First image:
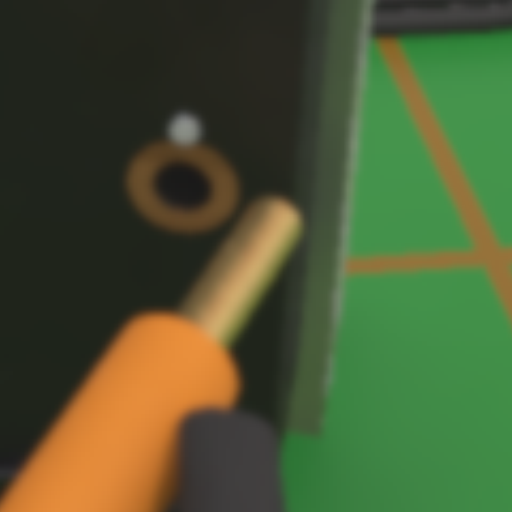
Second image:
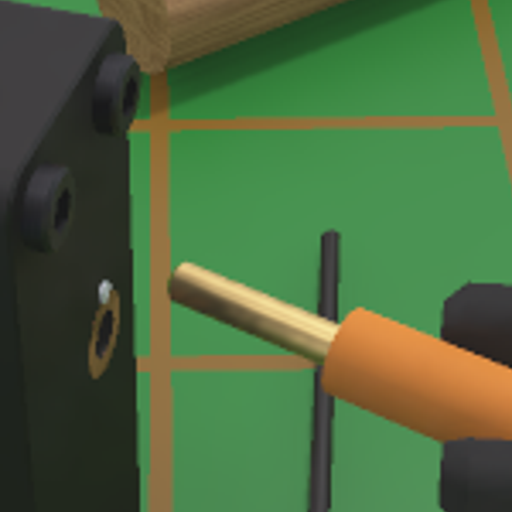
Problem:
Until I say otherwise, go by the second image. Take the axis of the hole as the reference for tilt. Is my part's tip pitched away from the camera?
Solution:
Yes.
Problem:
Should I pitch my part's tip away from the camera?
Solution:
No.
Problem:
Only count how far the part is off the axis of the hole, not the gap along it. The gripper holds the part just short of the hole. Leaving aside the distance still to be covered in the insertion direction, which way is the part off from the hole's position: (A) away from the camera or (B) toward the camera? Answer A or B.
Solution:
A
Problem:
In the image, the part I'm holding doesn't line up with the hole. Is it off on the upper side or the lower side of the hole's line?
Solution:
upper
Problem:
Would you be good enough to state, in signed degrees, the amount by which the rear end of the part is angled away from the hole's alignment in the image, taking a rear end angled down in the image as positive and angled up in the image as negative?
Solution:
+10°
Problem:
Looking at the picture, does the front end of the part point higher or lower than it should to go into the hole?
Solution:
higher
